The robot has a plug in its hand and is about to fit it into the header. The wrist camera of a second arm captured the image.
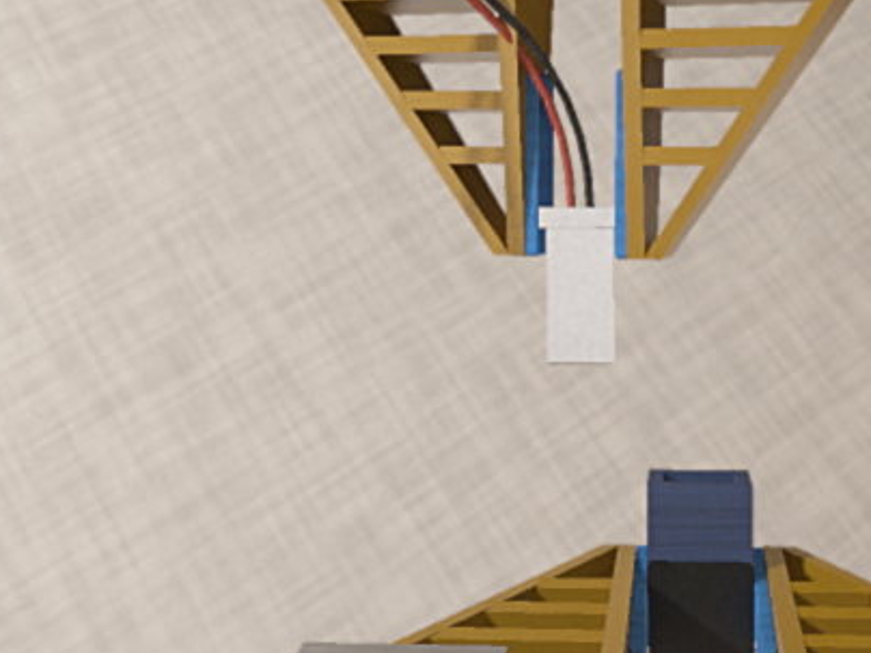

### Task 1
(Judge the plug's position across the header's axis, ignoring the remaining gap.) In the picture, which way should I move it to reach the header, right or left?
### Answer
right
